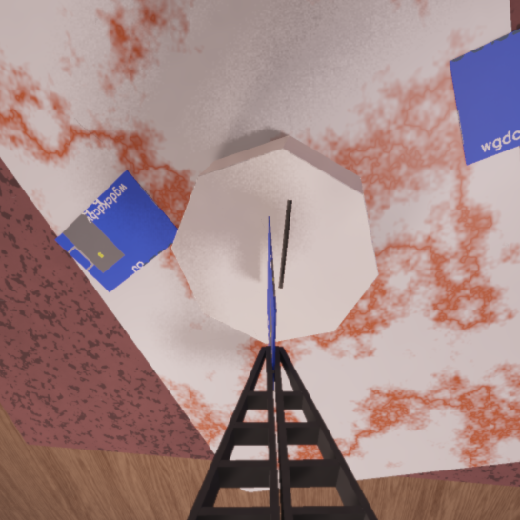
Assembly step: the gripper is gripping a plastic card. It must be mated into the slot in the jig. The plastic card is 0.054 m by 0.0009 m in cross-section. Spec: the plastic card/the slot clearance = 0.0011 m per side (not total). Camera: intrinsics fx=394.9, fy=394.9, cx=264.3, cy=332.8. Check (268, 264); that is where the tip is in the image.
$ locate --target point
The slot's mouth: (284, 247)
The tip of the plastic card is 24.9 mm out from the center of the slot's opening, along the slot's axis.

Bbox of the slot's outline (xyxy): [278, 199, 292, 288]
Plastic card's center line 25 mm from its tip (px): (269, 287)
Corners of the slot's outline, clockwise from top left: (287, 199), (292, 200), (282, 288), (278, 288)
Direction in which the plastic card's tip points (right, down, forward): [-0.02, -0.60, 0.80]
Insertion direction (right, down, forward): [0.15, -0.58, 0.80]
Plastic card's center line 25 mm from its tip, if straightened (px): (260, 286)
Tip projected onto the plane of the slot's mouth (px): (274, 245)
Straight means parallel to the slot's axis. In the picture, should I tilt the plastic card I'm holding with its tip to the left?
No
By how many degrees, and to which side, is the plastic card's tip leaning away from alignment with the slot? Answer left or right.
9 degrees, left
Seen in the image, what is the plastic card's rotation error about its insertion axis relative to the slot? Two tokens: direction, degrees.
anticlockwise 3
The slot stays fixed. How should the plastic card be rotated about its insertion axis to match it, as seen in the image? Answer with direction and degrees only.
clockwise 3 degrees
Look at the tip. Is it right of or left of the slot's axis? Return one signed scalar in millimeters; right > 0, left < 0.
-6.4
